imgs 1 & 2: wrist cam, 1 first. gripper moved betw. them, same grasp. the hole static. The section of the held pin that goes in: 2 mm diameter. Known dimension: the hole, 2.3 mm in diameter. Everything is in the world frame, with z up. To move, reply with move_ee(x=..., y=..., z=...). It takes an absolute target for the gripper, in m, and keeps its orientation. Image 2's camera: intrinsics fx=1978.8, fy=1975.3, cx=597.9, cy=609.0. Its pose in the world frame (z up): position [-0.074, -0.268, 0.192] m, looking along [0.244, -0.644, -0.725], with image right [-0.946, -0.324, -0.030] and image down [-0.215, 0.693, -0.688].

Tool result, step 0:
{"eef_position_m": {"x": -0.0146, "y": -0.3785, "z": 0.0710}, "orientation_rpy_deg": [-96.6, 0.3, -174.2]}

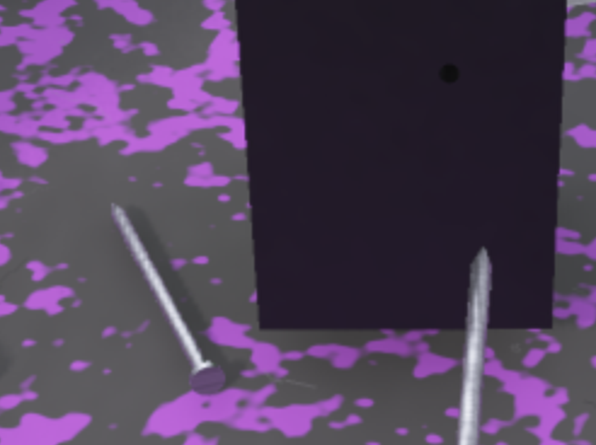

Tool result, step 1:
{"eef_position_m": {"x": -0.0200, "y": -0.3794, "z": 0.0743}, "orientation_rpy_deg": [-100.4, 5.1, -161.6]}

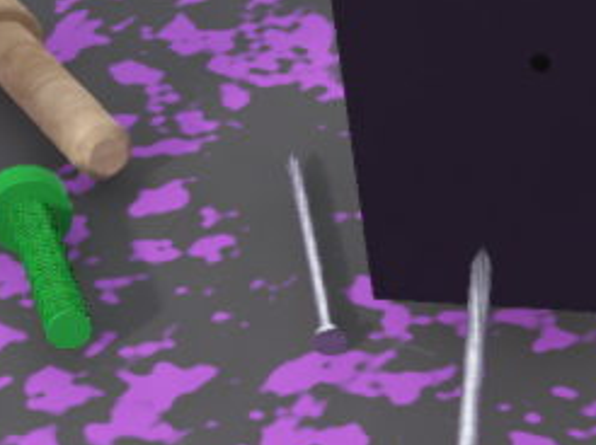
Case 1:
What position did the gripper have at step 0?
{"x": -0.0146, "y": -0.3785, "z": 0.0710}
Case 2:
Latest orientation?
[-100.4, 5.1, -161.6]
